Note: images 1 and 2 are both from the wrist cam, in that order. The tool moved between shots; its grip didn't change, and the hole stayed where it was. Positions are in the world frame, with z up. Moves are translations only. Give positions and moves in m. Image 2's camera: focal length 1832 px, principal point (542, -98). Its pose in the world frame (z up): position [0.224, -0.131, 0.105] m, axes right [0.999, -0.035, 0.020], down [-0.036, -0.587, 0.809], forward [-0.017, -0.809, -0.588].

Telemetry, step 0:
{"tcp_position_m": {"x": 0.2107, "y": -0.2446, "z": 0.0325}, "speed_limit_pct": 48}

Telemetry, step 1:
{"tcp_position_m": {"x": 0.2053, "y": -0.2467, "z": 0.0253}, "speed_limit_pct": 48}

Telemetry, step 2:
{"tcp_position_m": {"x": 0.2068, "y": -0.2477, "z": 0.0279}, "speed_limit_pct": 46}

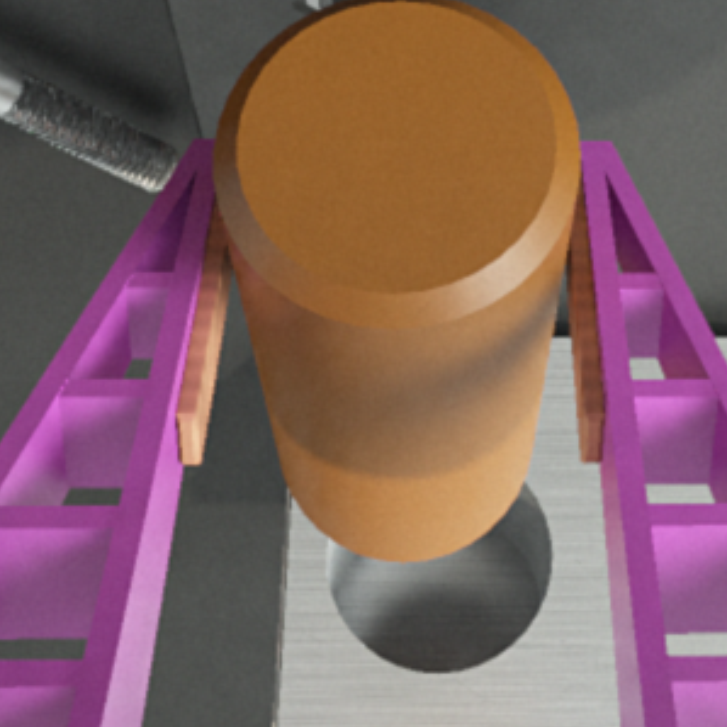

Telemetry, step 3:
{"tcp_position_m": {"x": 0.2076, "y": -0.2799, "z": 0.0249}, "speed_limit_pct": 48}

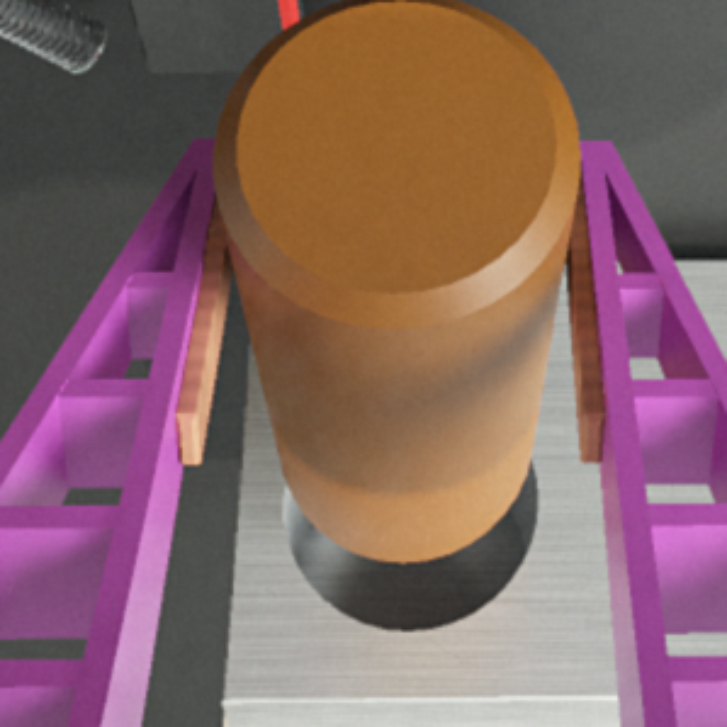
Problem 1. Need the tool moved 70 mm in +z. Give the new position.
{"x": 0.2076, "y": -0.2799, "z": 0.0949}

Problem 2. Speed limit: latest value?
48%

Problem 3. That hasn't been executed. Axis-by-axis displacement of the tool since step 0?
{"x": -0.0031, "y": -0.0353, "z": -0.0076}
